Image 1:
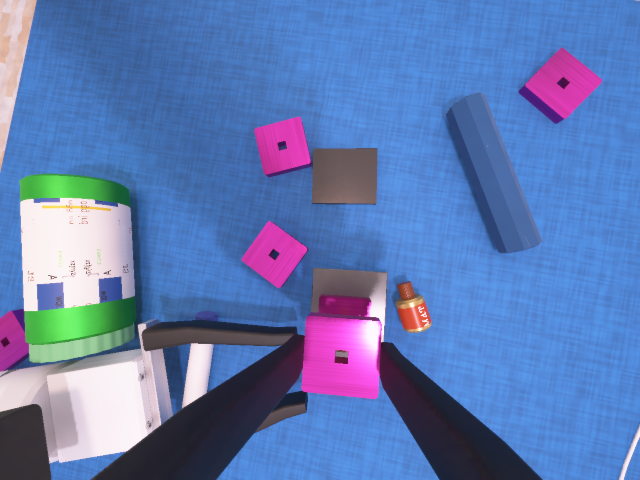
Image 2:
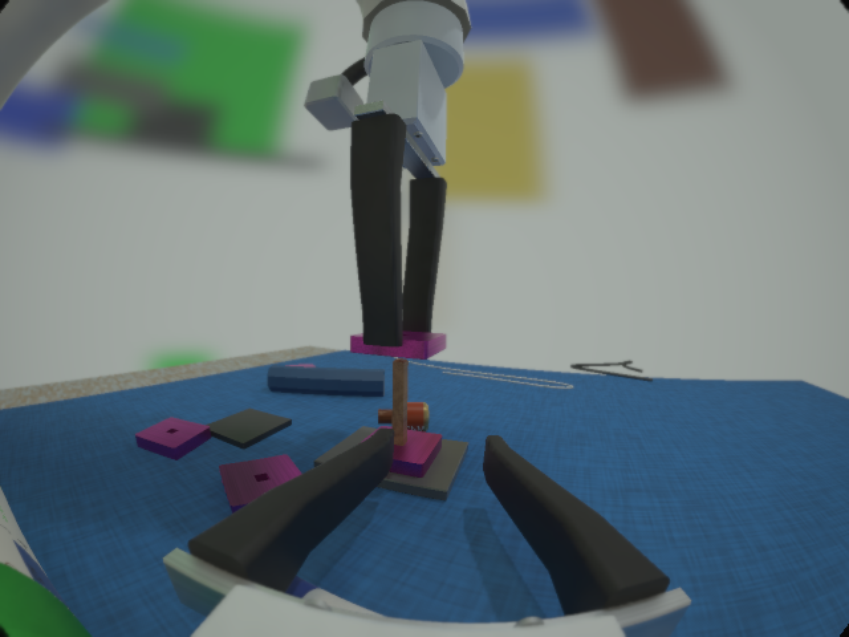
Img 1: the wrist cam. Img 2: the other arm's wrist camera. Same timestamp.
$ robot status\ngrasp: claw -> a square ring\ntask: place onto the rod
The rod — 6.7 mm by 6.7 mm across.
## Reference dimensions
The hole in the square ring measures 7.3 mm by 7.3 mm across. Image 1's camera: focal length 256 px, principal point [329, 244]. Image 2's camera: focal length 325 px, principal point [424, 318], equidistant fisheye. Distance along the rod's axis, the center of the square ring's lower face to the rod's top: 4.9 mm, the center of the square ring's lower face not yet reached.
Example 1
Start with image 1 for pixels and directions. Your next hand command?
It's lined up and straight, so guide it straight on.
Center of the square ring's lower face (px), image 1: [341, 350]
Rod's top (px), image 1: [342, 347]
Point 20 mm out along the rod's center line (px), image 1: [341, 361]
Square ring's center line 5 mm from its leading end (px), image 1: [341, 354]
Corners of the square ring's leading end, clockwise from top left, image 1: [308, 311], [380, 317], [376, 390], [304, 383]
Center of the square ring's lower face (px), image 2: [401, 350]
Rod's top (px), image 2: [400, 359]
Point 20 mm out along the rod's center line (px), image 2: [401, 323]
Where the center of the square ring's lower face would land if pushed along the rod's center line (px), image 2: [400, 359]
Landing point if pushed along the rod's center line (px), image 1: [342, 347]
